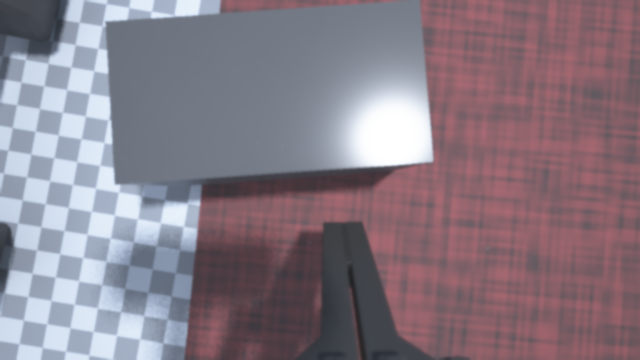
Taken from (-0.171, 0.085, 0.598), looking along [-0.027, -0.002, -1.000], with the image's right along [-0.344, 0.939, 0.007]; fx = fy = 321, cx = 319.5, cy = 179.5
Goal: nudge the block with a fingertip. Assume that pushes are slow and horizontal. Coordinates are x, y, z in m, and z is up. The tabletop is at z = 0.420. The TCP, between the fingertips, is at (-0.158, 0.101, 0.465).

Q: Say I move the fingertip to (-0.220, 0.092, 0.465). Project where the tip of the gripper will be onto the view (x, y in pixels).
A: (374, 83)

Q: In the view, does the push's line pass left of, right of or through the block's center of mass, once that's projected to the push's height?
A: Right of it

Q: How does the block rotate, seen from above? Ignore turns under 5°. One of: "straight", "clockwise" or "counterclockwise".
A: counterclockwise

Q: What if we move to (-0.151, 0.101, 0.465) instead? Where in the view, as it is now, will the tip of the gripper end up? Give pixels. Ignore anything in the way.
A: (337, 247)

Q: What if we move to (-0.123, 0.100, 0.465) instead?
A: (311, 313)

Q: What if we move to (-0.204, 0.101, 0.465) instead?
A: (381, 127)

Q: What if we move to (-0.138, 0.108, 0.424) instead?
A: (337, 261)

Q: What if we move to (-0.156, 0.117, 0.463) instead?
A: (378, 249)

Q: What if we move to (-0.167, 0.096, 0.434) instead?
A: (336, 203)

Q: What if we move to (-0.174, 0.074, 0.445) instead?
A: (299, 175)

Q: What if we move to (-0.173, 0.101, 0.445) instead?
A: (350, 197)
